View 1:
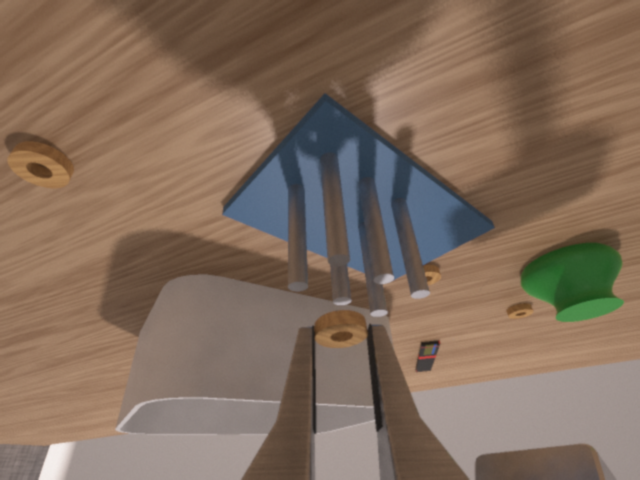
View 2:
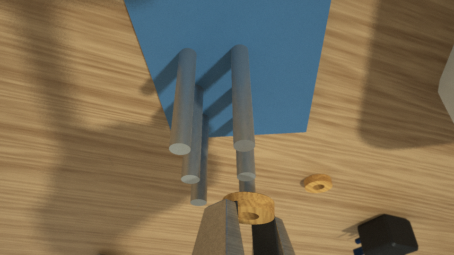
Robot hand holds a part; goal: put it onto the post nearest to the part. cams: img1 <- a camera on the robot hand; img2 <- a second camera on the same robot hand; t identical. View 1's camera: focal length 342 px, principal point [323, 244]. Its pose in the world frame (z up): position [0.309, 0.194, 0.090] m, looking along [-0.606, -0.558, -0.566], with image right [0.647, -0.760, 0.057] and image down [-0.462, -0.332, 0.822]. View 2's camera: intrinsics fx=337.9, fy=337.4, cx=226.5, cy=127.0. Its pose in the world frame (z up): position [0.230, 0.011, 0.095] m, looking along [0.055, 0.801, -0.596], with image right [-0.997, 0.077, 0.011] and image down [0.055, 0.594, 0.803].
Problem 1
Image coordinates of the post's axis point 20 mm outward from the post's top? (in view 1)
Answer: [347, 358]

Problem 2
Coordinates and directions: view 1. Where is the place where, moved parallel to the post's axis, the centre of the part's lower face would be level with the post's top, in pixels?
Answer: [337, 300]

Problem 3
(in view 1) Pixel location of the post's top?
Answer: [342, 301]

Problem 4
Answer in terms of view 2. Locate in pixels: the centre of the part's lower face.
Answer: [248, 201]

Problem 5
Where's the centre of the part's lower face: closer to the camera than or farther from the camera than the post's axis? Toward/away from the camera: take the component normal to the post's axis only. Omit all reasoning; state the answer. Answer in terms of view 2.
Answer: farther

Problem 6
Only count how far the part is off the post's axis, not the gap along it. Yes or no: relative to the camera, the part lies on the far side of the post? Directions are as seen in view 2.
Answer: Yes

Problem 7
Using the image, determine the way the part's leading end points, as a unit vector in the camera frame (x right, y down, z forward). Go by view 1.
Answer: [-0.08, -0.75, 0.65]

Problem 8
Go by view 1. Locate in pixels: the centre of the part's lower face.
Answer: [339, 322]

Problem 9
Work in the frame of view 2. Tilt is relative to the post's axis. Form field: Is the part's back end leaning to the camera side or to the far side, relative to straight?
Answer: The back end leans 3° to the far side.

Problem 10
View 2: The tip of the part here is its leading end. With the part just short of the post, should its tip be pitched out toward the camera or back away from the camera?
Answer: Back away from the camera

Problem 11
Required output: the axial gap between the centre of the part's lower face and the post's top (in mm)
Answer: 8.3 mm

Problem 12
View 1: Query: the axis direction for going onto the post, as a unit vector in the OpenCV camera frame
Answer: [-0.06, -0.82, 0.57]

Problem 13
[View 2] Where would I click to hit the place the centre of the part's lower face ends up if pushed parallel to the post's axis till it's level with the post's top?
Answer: [247, 179]

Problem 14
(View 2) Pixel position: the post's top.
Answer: [246, 176]

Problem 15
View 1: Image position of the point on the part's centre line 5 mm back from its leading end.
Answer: [341, 336]

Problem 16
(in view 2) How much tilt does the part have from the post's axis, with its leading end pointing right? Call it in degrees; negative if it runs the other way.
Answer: 6

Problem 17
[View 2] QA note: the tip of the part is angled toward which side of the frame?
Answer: Right

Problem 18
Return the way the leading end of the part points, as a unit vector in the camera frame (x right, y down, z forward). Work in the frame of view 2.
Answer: [0.09, -0.83, 0.54]

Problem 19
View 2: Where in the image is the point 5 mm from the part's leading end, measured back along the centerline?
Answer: [247, 216]

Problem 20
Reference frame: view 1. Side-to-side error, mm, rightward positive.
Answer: -1.5 mm

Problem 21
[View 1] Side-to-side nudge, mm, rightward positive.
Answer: 1.5 mm

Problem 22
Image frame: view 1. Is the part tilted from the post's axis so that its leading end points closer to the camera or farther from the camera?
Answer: farther

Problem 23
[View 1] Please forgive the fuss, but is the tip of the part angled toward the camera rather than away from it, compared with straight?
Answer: No
